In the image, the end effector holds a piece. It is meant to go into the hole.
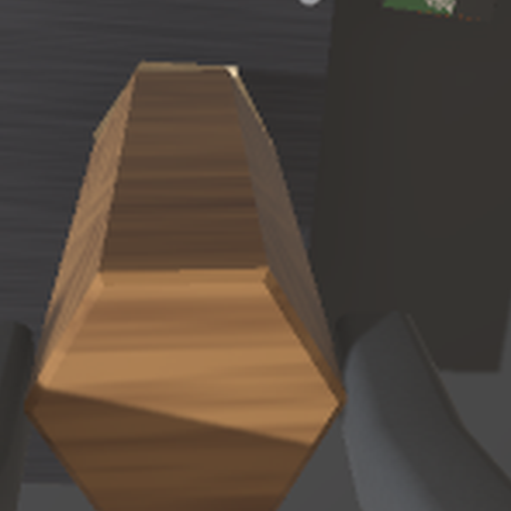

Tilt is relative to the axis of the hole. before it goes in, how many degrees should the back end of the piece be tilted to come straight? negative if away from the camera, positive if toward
-3.7°
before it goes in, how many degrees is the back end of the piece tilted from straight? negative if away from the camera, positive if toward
+3.7°
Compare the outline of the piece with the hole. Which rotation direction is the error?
Counterclockwise
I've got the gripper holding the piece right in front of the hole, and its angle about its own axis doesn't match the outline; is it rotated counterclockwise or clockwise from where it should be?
It's rotated 4.5° counterclockwise from where it should be.
